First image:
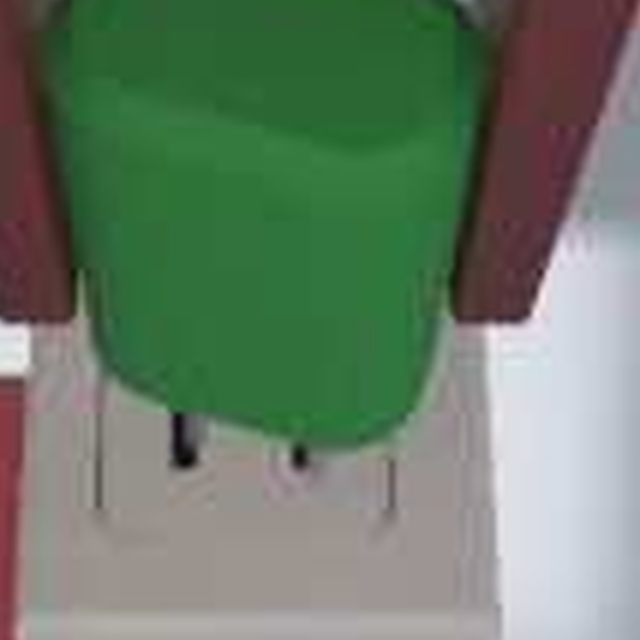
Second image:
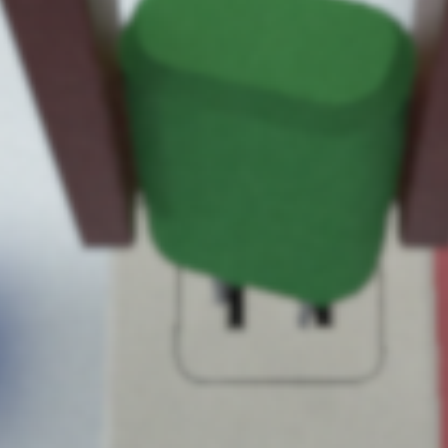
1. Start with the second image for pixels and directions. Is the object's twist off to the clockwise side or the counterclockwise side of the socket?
clockwise

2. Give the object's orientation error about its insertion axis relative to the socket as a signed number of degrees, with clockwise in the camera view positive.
18°

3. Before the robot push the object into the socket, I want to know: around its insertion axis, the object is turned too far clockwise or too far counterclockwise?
Too far clockwise

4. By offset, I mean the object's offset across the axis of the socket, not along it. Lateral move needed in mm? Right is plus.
1.8 mm

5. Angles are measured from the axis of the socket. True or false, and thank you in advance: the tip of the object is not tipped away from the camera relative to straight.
True

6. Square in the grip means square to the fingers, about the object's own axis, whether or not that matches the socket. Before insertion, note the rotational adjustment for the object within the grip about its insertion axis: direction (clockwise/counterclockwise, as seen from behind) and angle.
Counterclockwise, 18°

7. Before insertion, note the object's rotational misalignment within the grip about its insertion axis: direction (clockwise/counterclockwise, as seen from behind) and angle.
Clockwise, 18°

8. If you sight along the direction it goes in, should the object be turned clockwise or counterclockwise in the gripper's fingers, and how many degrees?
Counterclockwise, 18 degrees
